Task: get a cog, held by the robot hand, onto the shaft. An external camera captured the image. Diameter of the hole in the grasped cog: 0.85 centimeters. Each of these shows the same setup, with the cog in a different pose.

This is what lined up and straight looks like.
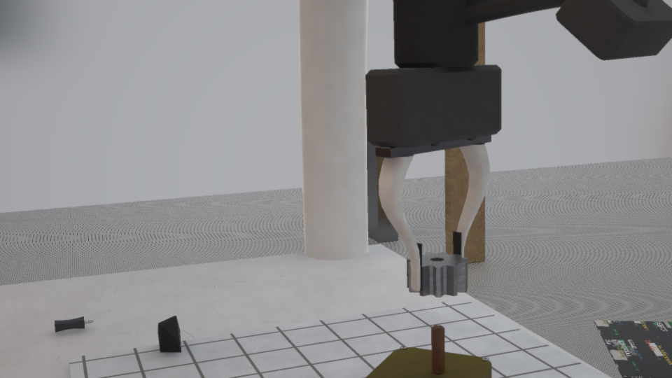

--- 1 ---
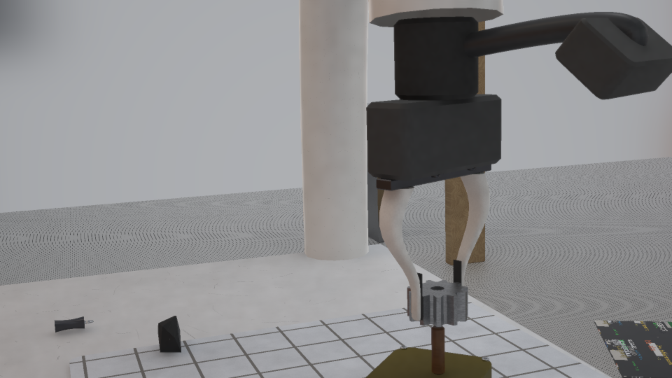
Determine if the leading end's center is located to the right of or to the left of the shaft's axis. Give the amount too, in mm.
0 mm
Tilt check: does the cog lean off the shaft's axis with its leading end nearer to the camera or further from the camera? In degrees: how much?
0°
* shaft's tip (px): (437, 326)
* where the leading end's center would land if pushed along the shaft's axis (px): (437, 326)
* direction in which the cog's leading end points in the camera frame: [0.03, 0.99, 0.16]

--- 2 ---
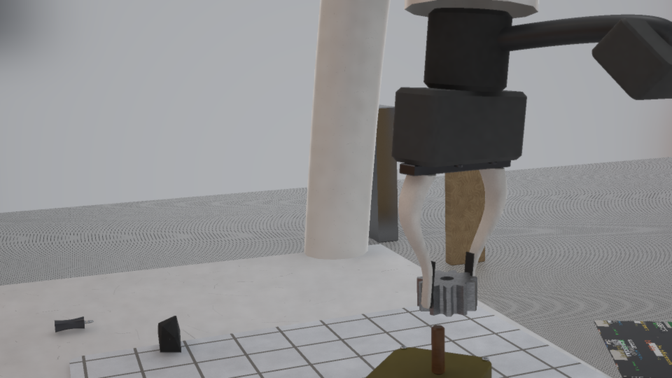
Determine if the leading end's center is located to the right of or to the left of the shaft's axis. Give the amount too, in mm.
6 mm right
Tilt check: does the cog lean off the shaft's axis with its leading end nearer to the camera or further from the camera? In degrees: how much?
1° further
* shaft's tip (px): (437, 326)
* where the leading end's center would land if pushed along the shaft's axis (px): (447, 323)
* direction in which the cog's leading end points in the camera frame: [0.04, 0.98, 0.17]
